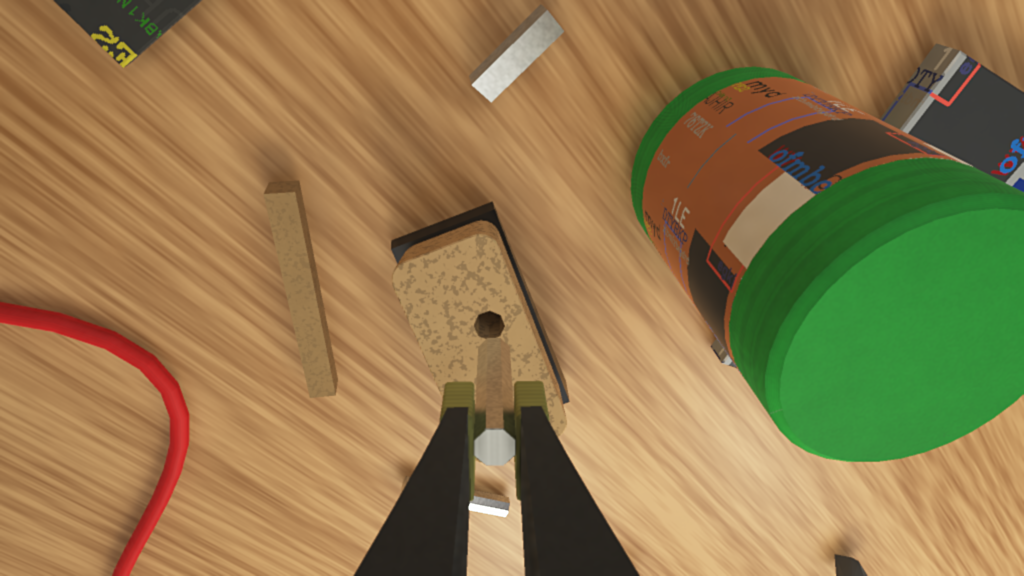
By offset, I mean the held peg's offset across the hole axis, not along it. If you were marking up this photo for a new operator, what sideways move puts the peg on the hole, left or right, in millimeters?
Left, 1 mm

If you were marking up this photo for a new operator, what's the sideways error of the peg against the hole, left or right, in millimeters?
Right, 1 mm

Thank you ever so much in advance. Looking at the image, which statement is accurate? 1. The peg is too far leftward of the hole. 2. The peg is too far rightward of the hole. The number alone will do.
2

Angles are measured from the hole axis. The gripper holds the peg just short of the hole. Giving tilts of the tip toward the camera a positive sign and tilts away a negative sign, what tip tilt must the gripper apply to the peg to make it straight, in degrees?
-3°

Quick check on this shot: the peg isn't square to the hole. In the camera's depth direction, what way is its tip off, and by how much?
Toward the camera, 3°
